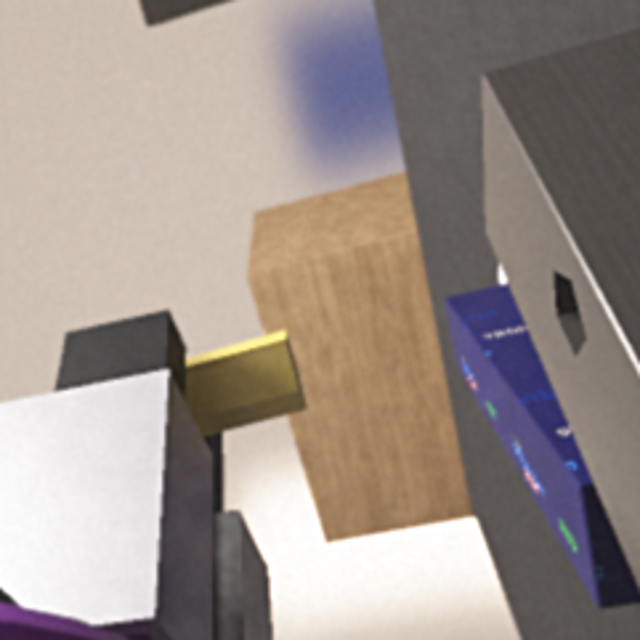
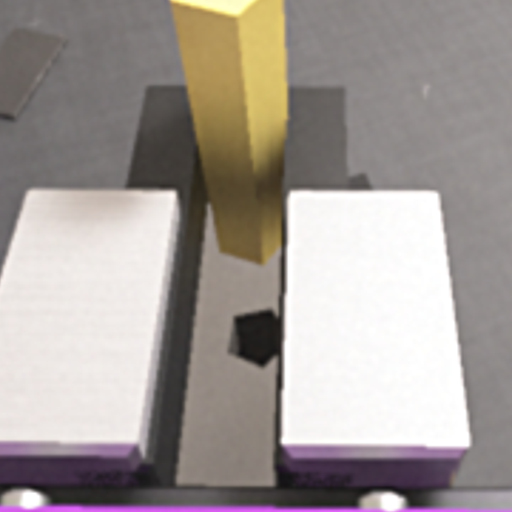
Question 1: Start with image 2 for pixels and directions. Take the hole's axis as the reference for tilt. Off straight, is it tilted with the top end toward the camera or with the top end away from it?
Top toward

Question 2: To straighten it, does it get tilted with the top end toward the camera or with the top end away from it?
Top away

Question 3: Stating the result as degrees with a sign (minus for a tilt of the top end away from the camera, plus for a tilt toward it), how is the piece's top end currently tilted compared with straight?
+3°

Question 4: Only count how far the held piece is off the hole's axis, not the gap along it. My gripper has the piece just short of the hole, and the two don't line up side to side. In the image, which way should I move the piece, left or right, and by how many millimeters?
Left, 1.1 mm

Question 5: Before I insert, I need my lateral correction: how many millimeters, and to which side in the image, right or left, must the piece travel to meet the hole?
1.1 mm, left

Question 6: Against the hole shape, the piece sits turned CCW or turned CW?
CCW

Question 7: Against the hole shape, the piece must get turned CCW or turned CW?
CW

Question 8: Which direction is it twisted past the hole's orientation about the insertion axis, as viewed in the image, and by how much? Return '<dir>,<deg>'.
counterclockwise,5
